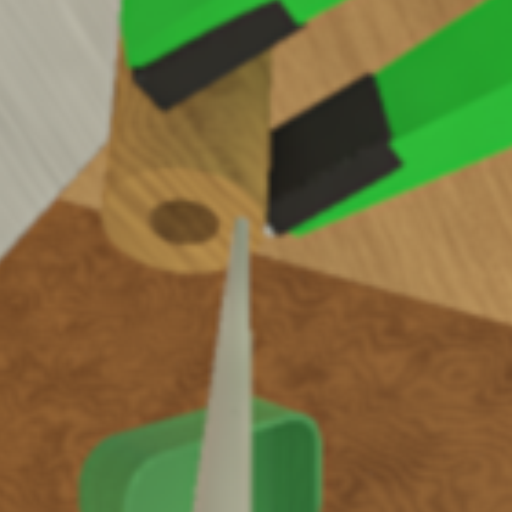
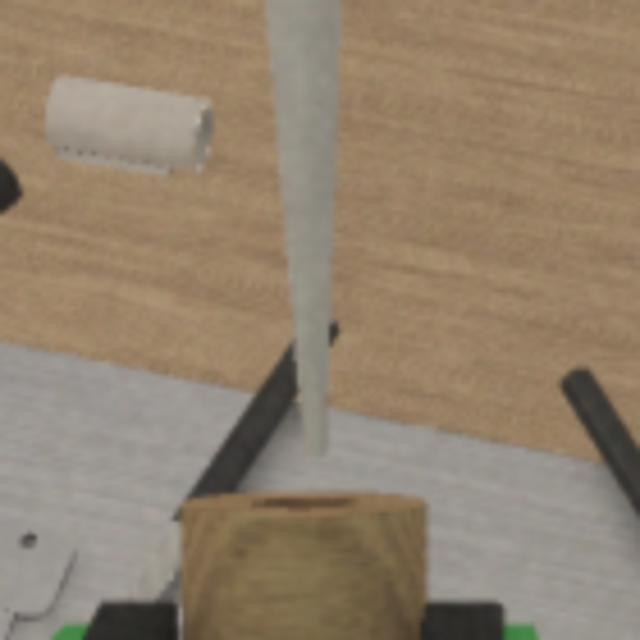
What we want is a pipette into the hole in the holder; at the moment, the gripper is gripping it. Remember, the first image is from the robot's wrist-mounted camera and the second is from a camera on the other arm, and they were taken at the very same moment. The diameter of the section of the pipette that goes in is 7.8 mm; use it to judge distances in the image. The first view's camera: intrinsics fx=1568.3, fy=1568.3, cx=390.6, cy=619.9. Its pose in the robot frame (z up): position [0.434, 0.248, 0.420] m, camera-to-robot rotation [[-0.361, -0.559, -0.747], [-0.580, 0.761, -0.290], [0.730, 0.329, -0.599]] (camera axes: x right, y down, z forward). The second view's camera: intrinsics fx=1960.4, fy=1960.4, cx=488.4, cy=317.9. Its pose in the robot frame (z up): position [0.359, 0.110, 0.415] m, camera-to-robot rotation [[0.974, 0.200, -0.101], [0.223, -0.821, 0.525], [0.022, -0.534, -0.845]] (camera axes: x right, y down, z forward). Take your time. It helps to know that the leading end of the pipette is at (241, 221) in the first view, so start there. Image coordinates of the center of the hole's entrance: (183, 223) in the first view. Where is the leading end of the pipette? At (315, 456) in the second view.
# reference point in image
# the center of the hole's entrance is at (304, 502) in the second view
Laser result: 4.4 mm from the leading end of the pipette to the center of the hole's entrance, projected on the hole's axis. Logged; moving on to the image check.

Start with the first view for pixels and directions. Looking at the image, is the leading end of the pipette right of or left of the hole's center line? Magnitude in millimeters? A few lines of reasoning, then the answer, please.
Tip at (241, 221), hole at (183, 223)
Gap along the axis ≈ 4.4 mm
Pushed straight in, it lands at (243, 190)
Its miss has a component of 57.7 px right
Scale that way ≈ 8.87 px/mm
Offset = 57.7 / 8.87 = 6.5 mm
So: 6.5 mm right

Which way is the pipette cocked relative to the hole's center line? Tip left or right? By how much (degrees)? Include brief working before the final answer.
Tip at (241, 221)
30 mm back along its center line: (225, 462)
If it were straight, that would be at (229, 456)
The difference has a component of 3.7 px left
At about 9.73 px/mm, that's 3.7 / 9.73 = 0.4 mm
Its tail end leans asin(0.4 / 30) = 1° that way, so its tip points right
So: 1° right

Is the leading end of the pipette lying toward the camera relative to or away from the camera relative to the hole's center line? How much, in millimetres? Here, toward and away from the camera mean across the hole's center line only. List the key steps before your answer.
The first view: tip at (241, 221), hole at (183, 223)
The second view: tip at (315, 456), hole at (304, 502)
Let g be the gap along the axis, d the offset away from the first view's camera, and s the offset to the right in the first view
s ≈ 6.5 mm
In the first view it looks -0.8 mm out along the axis: 0.79 g + 0.62 d - 0.01 s = -0.8
In the second view it looks 0.7 mm across the axis (right is positive): -0.75 d - 0.66 s = 0.7
Solving: g = 4.3 mm, d = -6.7 mm
So: 6.7 mm toward

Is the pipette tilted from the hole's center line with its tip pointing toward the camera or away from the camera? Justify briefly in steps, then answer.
If it were straight, the pipette would be seen about 51° from end-on
It's seen about 54° from end-on
Its tail end leans 54 - 51 = 3° away from the camera, so its tip points toward the camera
So: toward
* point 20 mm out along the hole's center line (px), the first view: (173, 369)
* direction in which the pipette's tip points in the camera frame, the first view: [0.02, -0.93, 0.37]
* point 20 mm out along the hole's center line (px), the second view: (304, 243)
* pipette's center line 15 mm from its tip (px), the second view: (309, 249)
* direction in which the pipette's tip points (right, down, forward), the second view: [0.03, 1.00, -0.02]
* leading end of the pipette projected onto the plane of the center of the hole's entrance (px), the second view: (315, 516)

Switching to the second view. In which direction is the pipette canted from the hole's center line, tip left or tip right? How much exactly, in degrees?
1° right
